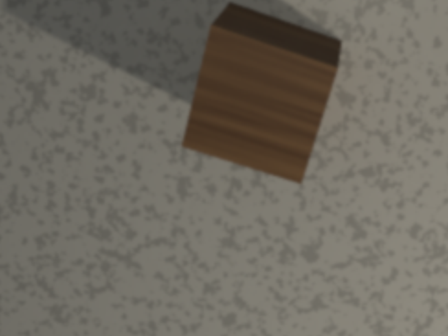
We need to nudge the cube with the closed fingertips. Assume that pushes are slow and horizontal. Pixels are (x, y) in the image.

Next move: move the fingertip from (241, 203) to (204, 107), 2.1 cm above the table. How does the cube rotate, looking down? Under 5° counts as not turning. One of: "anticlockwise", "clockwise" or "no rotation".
clockwise
